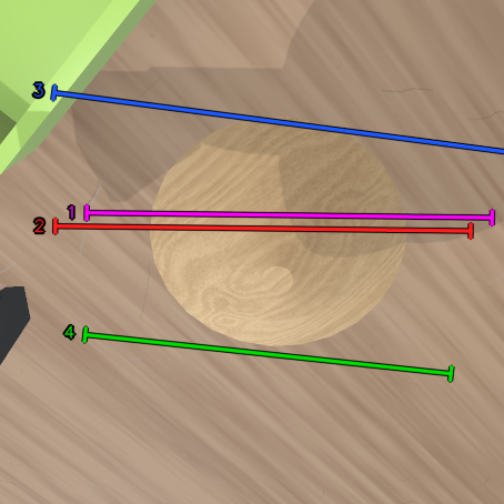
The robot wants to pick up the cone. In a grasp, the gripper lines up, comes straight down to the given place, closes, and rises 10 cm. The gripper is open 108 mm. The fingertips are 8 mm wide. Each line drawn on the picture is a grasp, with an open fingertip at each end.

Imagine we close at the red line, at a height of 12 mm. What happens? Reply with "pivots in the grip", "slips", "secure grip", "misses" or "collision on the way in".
slips
